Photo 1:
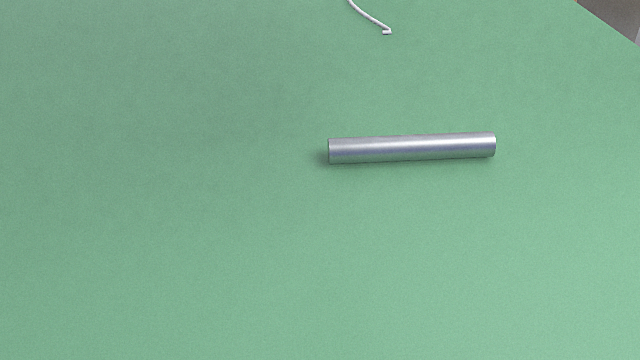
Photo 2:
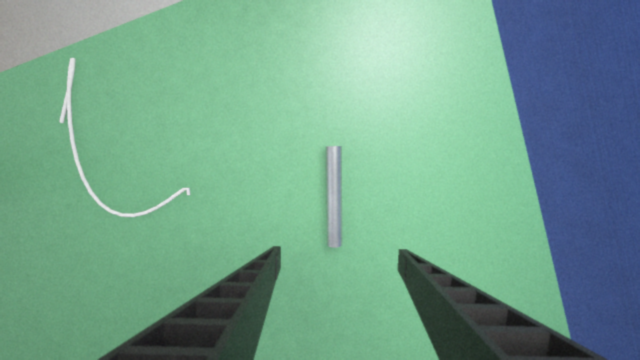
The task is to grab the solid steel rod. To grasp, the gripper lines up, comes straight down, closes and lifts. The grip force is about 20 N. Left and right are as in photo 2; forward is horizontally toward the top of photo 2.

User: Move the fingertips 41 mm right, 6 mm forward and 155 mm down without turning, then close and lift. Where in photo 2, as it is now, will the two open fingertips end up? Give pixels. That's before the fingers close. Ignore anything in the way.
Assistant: (338, 194) and (398, 195)

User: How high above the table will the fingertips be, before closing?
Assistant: 6 mm

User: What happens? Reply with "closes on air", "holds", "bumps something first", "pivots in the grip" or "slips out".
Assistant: bumps something first

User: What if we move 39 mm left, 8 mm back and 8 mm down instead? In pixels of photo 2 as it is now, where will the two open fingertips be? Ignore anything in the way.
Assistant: (221, 263) and (332, 266)

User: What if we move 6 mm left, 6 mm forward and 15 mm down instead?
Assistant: (274, 237) and (382, 239)
